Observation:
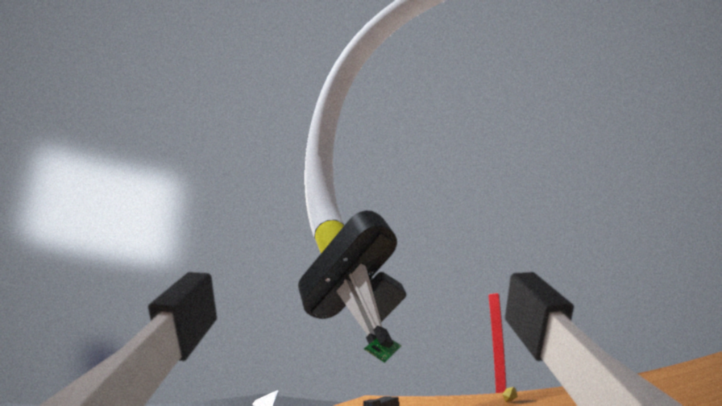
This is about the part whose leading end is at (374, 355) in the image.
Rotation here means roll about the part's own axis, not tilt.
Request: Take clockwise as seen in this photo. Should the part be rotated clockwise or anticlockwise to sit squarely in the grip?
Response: Clockwise
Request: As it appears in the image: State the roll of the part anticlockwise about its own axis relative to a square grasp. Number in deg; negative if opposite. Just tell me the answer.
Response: +12.9
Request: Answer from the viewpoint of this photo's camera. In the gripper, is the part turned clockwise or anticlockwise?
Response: Anticlockwise
